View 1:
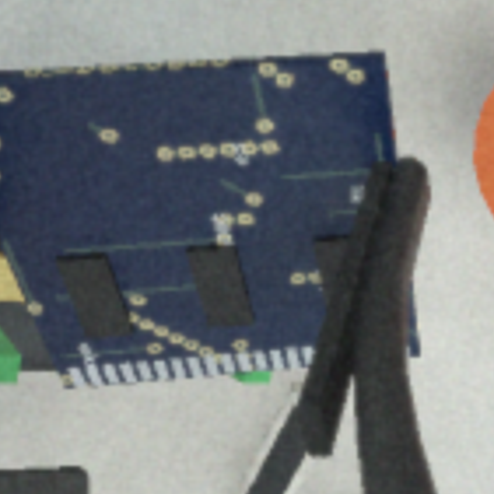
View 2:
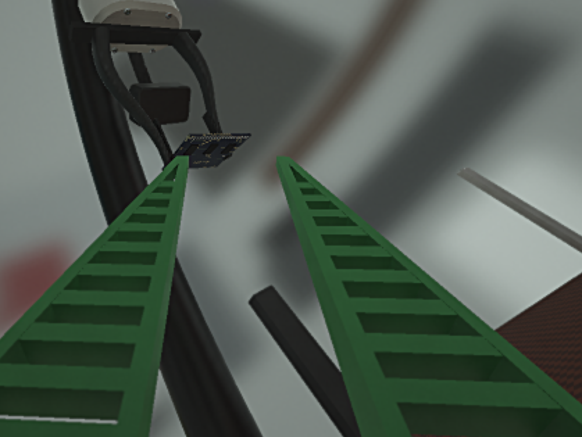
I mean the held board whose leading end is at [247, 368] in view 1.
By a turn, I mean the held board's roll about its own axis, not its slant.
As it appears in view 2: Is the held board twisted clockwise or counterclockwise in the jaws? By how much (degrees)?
10° clockwise
